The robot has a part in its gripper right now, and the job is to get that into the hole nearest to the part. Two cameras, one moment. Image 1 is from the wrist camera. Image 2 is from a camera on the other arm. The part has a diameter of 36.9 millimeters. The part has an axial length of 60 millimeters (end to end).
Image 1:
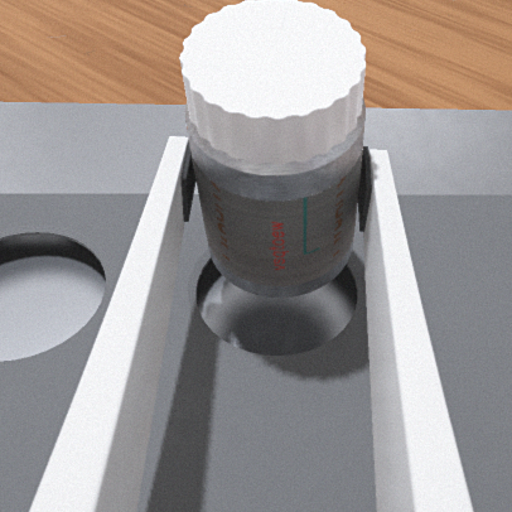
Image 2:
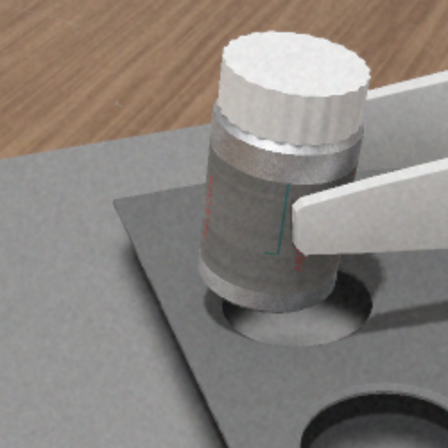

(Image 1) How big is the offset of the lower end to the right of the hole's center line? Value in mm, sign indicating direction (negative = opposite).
0.6

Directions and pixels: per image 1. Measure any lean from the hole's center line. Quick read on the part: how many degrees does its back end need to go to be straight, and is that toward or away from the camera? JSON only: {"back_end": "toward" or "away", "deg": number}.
{"back_end": "away", "deg": 8}

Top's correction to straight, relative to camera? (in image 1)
8° away from the camera.

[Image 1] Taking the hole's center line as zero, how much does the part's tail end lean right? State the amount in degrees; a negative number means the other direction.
-3

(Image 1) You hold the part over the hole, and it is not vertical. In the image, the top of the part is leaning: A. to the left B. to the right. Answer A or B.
A

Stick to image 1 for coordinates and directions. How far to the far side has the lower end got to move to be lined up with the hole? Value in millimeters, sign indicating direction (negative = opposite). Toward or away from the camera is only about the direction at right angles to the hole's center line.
-8.4

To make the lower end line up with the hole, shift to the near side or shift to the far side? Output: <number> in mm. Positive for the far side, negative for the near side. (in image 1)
-8.4

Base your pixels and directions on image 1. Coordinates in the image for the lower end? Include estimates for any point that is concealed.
[281, 240]

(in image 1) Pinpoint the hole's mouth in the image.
[277, 286]

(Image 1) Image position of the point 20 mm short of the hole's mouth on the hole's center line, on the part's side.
[279, 230]

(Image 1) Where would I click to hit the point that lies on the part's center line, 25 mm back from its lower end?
[278, 175]

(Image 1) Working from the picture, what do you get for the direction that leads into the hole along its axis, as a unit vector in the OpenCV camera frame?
[-0.07, 0.72, 0.69]

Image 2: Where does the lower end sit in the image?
[266, 277]

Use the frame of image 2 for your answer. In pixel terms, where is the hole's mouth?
[297, 298]

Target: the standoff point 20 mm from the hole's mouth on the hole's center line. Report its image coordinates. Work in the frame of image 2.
[296, 235]

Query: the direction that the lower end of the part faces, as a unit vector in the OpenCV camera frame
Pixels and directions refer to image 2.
[-0.14, 0.74, 0.65]

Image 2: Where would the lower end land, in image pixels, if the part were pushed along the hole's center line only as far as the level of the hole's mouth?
[267, 303]

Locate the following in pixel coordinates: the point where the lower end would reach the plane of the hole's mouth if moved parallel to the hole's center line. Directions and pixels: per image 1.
[280, 262]
